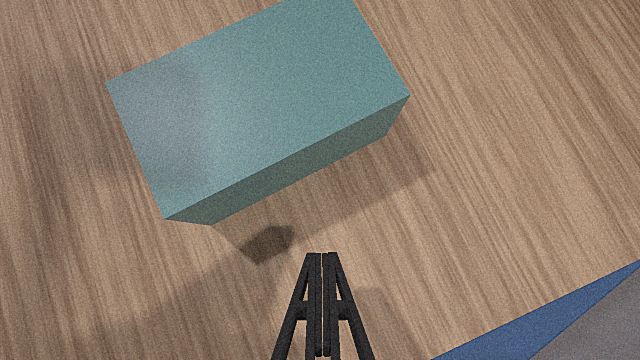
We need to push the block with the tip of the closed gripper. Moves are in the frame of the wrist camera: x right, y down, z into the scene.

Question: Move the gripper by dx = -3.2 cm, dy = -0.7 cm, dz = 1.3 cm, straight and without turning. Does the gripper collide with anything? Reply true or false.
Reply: false

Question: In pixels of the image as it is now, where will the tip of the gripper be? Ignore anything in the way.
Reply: (239, 231)
